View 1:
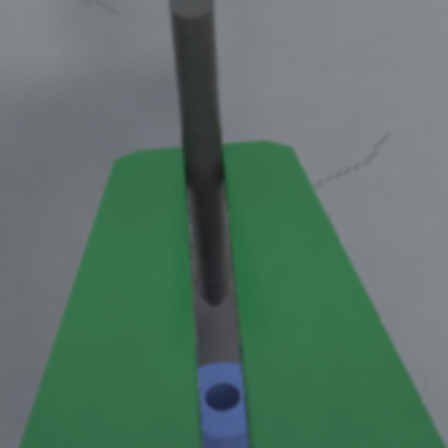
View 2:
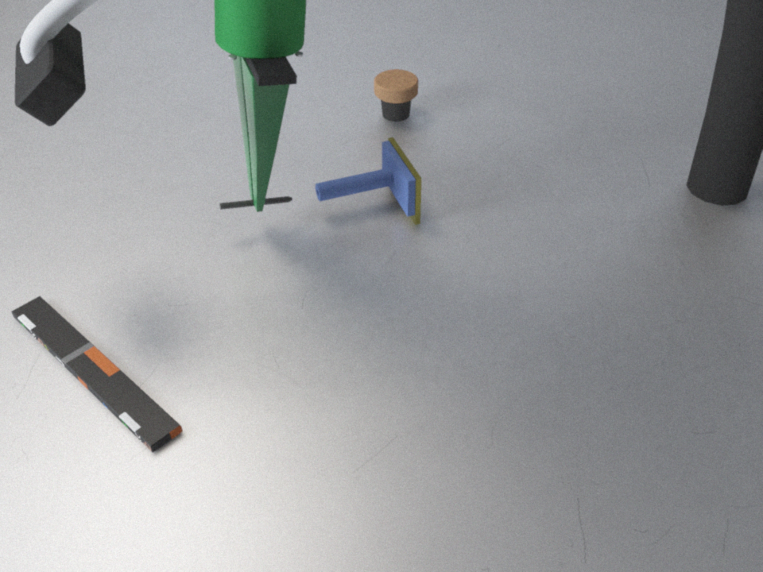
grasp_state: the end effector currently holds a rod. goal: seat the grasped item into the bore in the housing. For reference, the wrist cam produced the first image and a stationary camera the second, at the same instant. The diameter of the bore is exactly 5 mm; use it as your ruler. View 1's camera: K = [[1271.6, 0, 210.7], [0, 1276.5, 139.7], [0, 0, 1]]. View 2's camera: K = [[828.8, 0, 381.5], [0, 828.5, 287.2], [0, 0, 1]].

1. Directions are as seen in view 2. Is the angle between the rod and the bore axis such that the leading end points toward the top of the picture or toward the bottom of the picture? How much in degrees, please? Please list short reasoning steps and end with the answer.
Leading end at (291,198)
50 mm back along its center line: (221,206)
If it were straight, that would be at (222,213)
The difference has a component of 7.8 px toward the top of the picture
At about 1.45 px/mm, that's 7.8 / 1.45 = 5.4 mm
Its rear end leans asin(5.4 / 50) = 6° that way, so its leading end points toward the bottom of the picture
So: 6° down
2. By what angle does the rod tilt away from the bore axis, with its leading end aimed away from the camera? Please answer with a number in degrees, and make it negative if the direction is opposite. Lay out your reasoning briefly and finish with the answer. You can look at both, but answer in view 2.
If it were straight, the rod would be seen about 80° from end-on
It's seen about 76° from end-on
Its rear end leans 80 - 76 = 4° nearer to the camera, so its leading end points further from the camera
So: 4
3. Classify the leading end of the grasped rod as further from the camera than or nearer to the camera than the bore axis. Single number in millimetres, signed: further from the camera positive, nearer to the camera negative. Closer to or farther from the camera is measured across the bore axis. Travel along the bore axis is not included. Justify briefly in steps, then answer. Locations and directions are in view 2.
View 2: leading end at (291,198), bore at (317,192)
View 1: leading end at (214,299), bore at (222,396)
Let g be the gap along the axis, d the offset away from view 2's camera, and s the offset downward in view 2
s ≈ 0.5 mm
In view 2 it looks 18.8 mm out along the axis: 0.98 g + 0.2 d = 18.8
In view 1 it looks 0.0 mm across the axis (right is positive): 0.81 d - 0.59 s = 0.0
Solving: g = 19.1 mm, d = 0.4 mm
So: 0.4
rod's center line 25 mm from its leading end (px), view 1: (204,173)
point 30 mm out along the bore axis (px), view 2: (277,201)
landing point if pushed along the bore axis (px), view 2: (317,193)
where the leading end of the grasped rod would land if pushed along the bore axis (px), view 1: (222,393)
